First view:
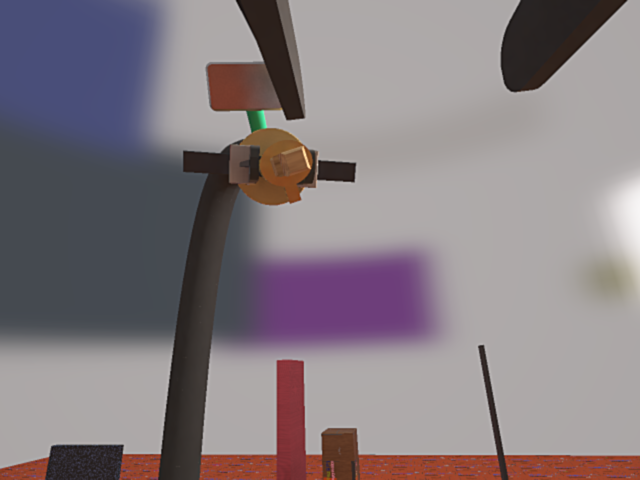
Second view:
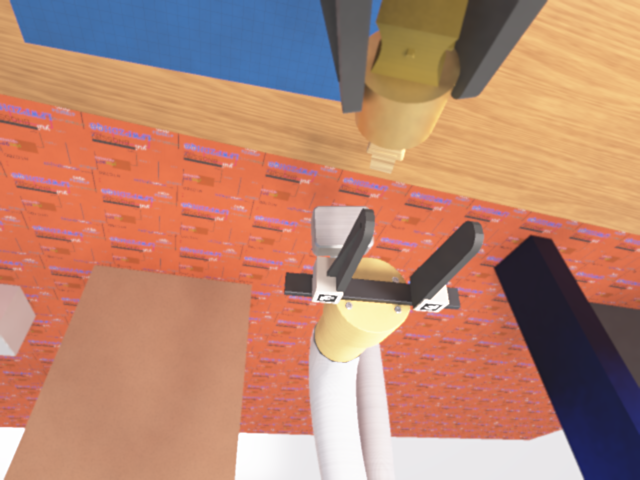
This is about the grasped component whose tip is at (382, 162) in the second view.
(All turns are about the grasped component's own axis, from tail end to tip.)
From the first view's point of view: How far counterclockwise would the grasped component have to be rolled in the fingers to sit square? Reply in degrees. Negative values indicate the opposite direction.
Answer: -21

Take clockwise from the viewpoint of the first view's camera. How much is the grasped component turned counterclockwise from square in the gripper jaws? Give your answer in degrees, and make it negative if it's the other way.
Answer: 21

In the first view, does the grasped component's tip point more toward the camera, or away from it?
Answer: Toward

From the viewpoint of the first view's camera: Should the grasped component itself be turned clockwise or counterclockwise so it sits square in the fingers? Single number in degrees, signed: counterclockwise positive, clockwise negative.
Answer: -21
